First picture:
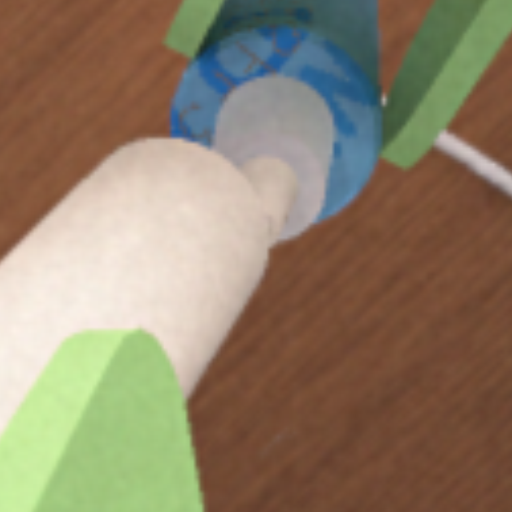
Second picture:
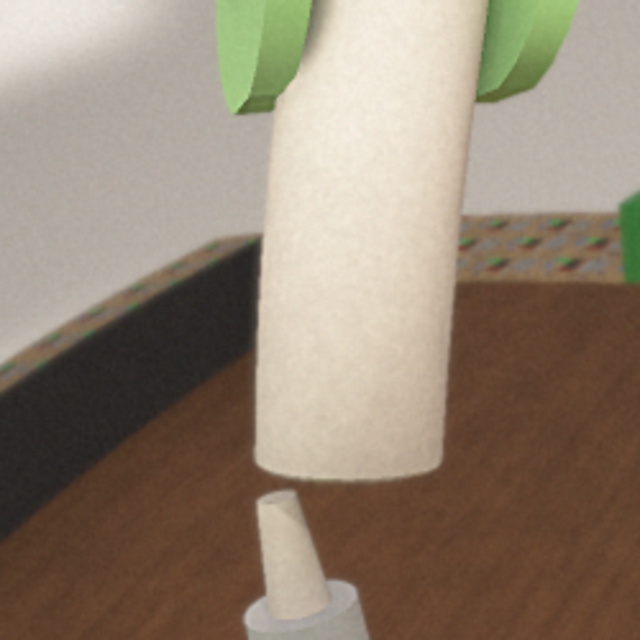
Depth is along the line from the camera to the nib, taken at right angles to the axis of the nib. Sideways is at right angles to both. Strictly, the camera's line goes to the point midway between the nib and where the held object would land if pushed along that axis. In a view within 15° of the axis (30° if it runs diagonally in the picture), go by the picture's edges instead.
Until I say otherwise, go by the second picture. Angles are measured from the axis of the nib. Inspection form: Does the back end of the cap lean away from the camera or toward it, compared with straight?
The back end leans 2° away from the camera.

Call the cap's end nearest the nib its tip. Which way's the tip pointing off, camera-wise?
Toward the camera.

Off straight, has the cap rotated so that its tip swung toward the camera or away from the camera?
Toward the camera

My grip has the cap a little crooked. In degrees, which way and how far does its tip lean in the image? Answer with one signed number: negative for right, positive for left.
11°

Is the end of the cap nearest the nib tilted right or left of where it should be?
left

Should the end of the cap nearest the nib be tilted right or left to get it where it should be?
right

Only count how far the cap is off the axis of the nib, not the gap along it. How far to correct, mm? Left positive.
5.2 mm

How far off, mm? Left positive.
-5.2 mm

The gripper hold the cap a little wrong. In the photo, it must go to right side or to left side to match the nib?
Left side
